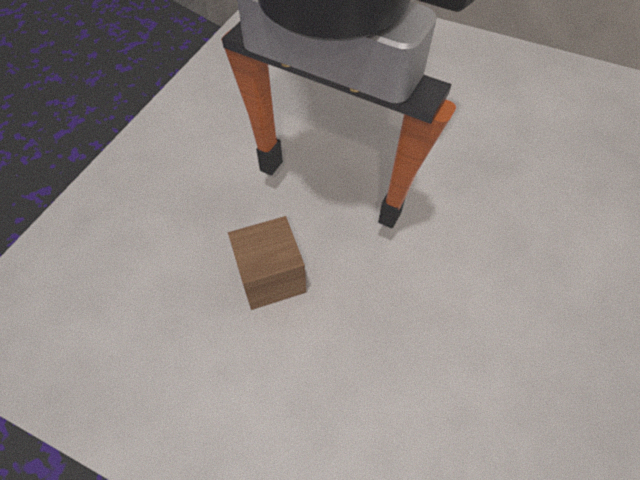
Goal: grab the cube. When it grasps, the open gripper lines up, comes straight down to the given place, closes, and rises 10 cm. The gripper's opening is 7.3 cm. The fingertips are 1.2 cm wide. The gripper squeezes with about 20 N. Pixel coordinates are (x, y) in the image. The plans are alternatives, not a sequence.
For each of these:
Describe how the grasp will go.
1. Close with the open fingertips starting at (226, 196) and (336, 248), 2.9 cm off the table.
A finger catches its edge, and pushes it aside.
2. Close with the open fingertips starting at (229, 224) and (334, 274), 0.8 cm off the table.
It slips out as the fingers close.
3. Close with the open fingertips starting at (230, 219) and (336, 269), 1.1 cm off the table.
A finger catches its edge, and pushes it aside.
